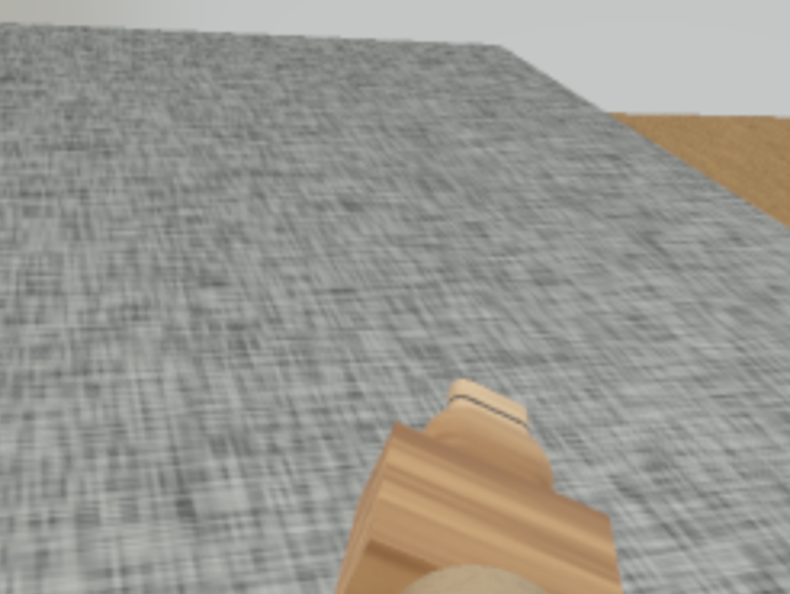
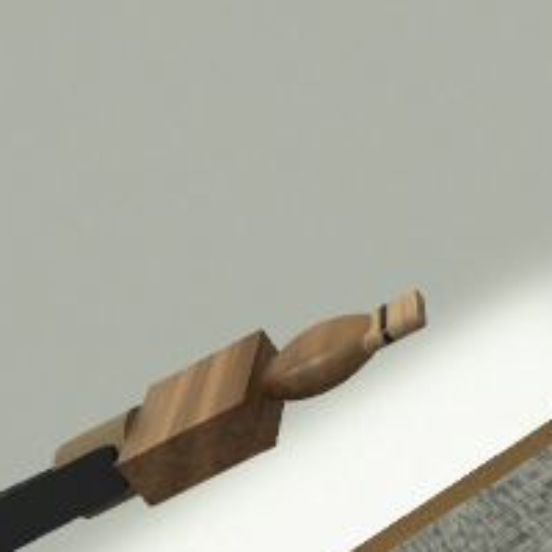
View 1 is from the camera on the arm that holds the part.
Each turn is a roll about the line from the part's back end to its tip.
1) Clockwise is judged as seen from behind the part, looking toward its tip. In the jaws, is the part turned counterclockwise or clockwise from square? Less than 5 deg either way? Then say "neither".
Clockwise
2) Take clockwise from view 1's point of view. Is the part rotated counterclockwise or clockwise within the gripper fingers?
Clockwise
